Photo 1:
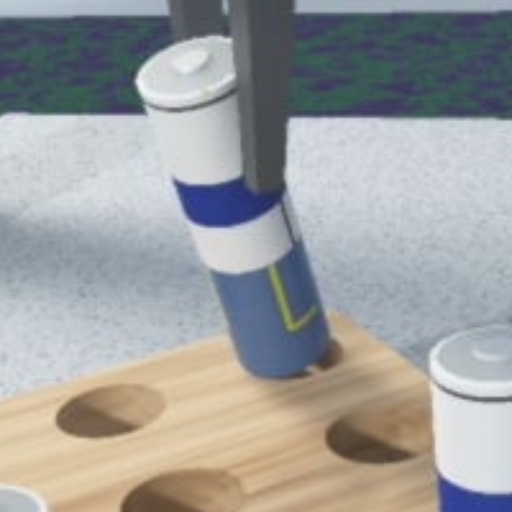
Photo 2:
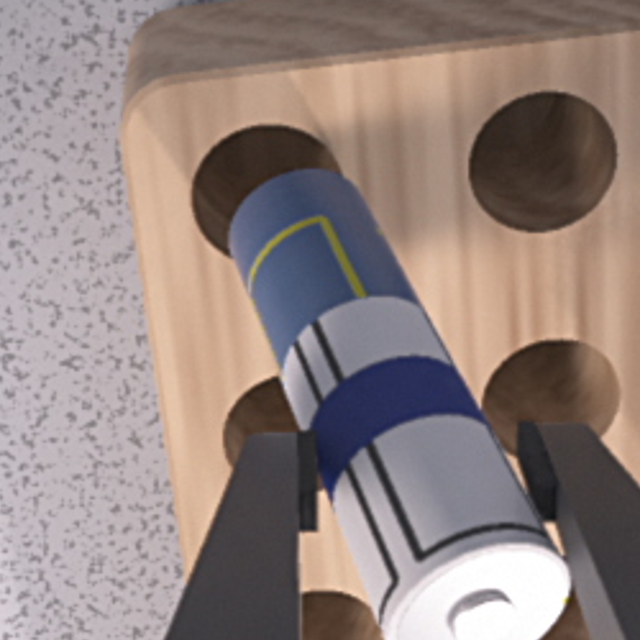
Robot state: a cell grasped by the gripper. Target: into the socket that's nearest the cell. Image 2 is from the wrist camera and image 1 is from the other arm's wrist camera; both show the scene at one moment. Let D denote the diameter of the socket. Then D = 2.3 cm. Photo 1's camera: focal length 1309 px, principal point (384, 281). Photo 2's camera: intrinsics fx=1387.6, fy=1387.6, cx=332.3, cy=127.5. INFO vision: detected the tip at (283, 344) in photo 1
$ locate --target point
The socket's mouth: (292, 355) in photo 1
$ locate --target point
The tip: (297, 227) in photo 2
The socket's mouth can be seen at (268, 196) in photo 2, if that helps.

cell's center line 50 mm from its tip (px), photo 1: (221, 155)
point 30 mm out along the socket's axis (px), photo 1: (278, 228)
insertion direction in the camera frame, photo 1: [0.07, 0.91, 0.40]
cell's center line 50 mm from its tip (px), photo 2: (416, 477)
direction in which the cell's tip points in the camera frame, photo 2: [-0.30, -0.53, 0.79]
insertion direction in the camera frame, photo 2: [-0.11, -0.34, 0.93]
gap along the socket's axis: 5.1 mm
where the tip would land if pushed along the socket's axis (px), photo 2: (295, 213)
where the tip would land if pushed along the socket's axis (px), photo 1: (286, 365)
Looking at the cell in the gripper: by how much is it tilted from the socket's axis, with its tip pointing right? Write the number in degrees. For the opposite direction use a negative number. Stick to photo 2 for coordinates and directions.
-9
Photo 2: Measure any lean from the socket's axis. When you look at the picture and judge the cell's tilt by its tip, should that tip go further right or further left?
The tip should go further right.
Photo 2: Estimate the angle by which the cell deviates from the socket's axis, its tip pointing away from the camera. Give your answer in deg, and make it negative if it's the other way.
-15
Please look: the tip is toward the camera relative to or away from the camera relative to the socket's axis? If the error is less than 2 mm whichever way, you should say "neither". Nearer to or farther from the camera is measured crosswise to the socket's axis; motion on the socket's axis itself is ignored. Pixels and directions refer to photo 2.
away
